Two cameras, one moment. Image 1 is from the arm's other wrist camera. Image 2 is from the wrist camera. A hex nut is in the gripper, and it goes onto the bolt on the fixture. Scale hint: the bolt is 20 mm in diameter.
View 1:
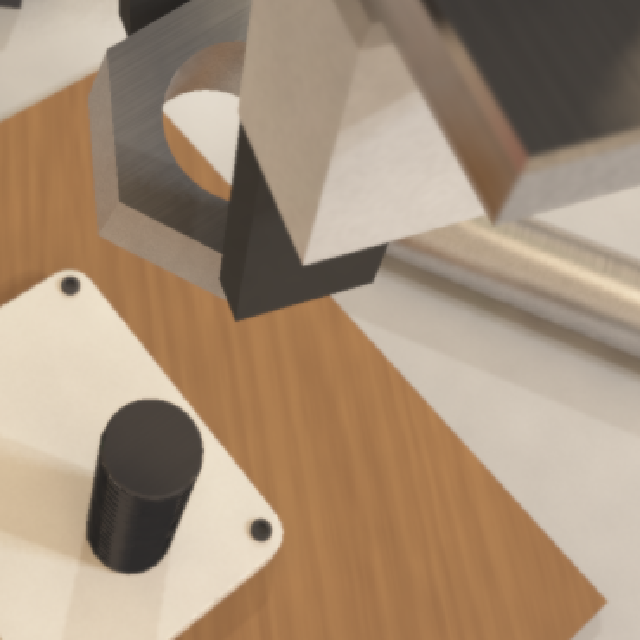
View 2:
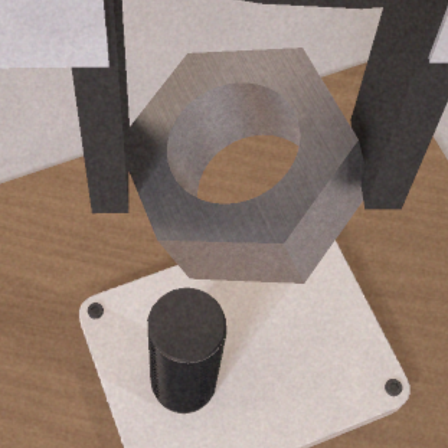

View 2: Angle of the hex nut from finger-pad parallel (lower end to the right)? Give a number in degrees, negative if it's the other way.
17.5
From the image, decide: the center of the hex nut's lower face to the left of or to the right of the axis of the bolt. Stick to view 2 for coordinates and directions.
right
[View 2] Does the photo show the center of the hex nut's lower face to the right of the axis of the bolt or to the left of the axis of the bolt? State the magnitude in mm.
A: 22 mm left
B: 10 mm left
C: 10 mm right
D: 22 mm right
C
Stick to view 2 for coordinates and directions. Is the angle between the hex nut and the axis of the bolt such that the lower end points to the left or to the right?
right
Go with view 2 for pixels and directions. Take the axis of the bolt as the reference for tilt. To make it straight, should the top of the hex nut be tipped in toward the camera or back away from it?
It should be tipped 3.4 degrees back away from the camera.
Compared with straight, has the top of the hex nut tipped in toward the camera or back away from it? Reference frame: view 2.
It has tipped 3.4 degrees in toward the camera.
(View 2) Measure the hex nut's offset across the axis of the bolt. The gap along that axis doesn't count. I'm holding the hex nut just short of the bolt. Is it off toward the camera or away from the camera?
It's off toward the camera.
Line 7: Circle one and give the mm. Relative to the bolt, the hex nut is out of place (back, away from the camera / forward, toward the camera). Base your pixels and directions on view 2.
Forward, toward the camera, 2 mm
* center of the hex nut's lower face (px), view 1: (212, 162)
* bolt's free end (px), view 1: (152, 446)
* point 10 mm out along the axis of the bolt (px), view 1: (158, 427)
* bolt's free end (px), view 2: (187, 323)
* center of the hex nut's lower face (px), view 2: (256, 189)
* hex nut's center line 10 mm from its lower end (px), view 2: (242, 162)
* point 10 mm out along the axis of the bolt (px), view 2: (188, 310)
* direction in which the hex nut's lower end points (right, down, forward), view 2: [0.30, 0.44, 0.84]
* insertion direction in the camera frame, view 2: [0.00, 0.48, 0.88]
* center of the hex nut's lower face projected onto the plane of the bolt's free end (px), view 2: (227, 336)
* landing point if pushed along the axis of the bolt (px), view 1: (154, 393)
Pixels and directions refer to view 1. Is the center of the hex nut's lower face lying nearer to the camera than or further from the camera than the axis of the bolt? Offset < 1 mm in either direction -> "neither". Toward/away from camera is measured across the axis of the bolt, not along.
further
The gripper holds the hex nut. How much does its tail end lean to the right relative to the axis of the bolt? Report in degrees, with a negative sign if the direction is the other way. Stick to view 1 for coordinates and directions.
9.4
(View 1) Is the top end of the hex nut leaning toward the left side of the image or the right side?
Right side
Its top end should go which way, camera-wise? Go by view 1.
Away from the camera.
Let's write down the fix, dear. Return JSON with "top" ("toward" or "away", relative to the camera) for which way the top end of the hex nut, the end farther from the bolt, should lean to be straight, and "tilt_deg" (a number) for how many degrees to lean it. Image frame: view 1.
{"top": "away", "tilt_deg": 14.8}
